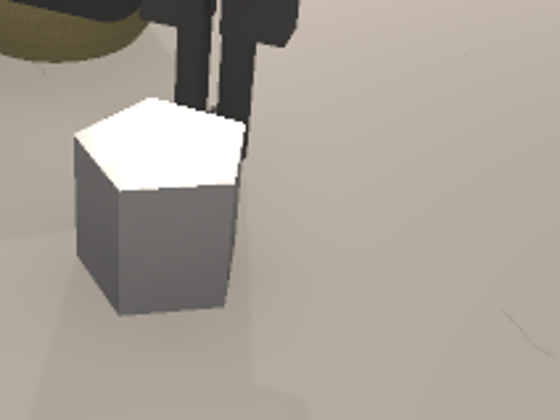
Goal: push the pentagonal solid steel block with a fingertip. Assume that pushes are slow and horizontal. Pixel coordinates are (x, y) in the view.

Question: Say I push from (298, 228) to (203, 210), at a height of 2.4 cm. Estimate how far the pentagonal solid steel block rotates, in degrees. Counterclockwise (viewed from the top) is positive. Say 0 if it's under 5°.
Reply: 0
